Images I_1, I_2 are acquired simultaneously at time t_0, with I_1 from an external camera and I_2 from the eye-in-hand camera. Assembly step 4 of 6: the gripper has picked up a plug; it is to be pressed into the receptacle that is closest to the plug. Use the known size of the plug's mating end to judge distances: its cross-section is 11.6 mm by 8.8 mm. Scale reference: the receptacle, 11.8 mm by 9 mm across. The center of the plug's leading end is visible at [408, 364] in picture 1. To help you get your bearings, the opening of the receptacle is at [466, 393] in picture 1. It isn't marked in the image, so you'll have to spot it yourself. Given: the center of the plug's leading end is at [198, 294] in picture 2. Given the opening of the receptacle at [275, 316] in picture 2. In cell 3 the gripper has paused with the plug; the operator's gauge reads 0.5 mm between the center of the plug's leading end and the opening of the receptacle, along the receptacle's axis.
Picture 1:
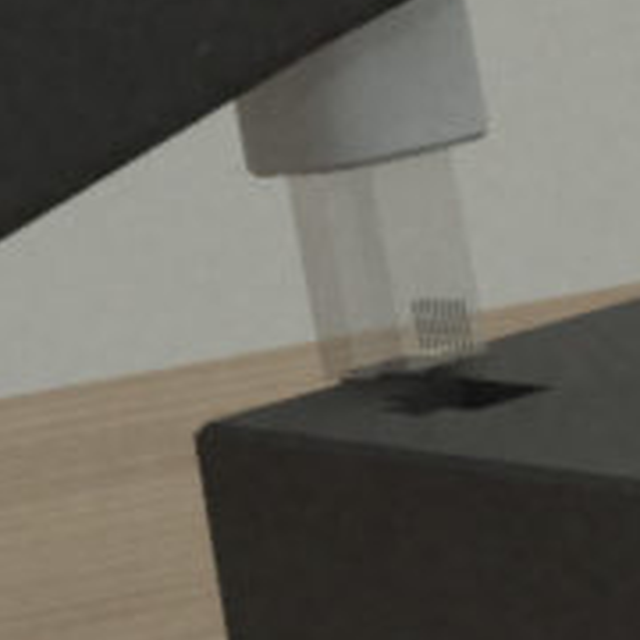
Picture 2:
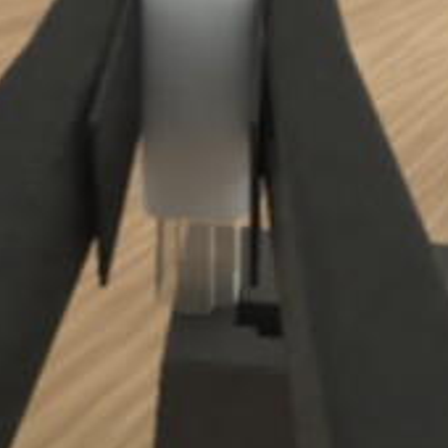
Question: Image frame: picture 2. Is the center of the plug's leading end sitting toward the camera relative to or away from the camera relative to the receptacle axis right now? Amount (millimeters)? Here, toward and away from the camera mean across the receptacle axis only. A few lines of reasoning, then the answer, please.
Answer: Picture 2: tip at [198, 294], receptacle at [275, 316]
Picture 1: tip at [408, 364], receptacle at [466, 393]
Let g be the gap along the axis, d the offset away from picture 2's camera, and s the offset to the right in picture 2
s ≈ -11.7 mm
In picture 2 it looks 1.8 mm out along the axis: 0.85 g + 0.52 d + 0.02 s = 1.8
In picture 1 it looks -3.7 mm across the axis (right is positive): 0.84 d + 0.54 s = -3.7
Solving: g = 0.5 mm, d = 3.1 mm
=> 3.1 mm away
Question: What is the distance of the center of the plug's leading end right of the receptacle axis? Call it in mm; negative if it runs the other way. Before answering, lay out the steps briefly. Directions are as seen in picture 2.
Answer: Tip at [198, 294], receptacle at [275, 316]
Gap along the axis ≈ 0.5 mm
Pushed straight in, it lands at [198, 297]
Its miss has a component of 79.0 px left
Scale that way ≈ 6.74 px/mm
Offset = 79.0 / 6.74 = 11.7 mm
=> -11.7
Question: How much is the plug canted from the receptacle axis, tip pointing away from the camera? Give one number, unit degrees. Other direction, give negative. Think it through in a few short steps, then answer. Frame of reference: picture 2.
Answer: Tip at [198, 294]
30 mm back along its center line: [200, 102]
If it were straight, that would be at [215, 104]
The difference has a component of 1.2 px away from the camera
At about 2.62 px/mm, that's 1.2 / 2.62 = 0.5 mm
Its back end leans asin(0.5 / 30) = 1° that way, so its tip points toward the camera
=> -1
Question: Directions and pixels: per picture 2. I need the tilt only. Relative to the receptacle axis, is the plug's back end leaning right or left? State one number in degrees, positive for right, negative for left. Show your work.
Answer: Tip at [198, 294]
30 mm back along its center line: [200, 102]
If it were straight, that would be at [215, 104]
The difference has a component of 15.0 px left
At about 6.89 px/mm, that's 15.0 / 6.89 = 2.2 mm
Its back end leans asin(2.2 / 30) = 4° that way, so its tip points right
=> -4
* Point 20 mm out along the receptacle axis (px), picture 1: [420, 109]
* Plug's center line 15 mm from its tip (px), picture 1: [369, 157]
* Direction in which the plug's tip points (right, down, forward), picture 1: [0.18, 0.98, 0.02]
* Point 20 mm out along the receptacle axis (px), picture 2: [288, 188]
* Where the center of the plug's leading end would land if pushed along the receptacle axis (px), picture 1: [409, 372]
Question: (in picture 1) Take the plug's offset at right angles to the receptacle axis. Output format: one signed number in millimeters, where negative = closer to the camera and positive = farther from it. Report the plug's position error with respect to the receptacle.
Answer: 11.6
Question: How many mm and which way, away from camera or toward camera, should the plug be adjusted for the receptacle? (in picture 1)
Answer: 11.6 mm toward the camera.
